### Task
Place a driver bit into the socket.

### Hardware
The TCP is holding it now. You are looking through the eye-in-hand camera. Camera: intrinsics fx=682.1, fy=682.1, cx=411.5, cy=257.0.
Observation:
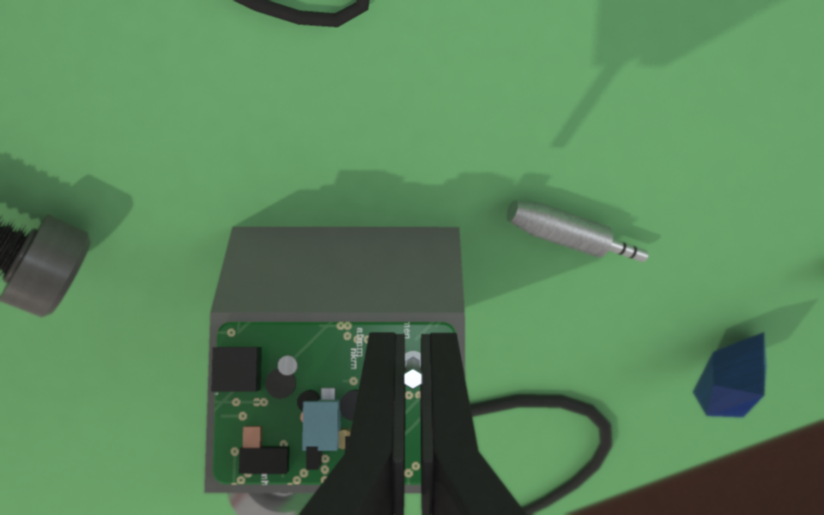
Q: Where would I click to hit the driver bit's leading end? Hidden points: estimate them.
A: [413, 365]
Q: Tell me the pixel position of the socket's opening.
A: [413, 364]
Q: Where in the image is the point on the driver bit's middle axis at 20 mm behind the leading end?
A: [413, 370]
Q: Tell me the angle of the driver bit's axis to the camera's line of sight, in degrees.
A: 3°
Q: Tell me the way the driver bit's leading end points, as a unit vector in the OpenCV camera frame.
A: [0.00, 0.11, 0.99]
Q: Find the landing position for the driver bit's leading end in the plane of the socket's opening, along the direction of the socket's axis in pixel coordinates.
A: [413, 364]
